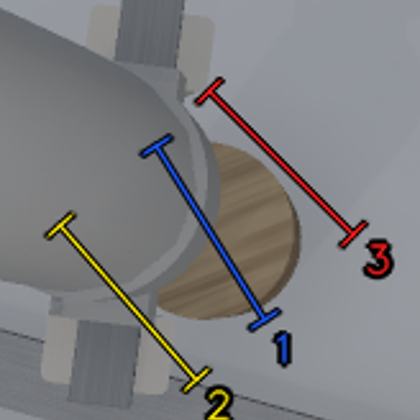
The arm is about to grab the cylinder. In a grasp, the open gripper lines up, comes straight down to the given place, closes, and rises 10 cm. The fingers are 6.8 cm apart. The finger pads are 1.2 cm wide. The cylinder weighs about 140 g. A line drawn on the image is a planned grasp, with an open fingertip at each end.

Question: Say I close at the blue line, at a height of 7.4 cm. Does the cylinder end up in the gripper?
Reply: Yes
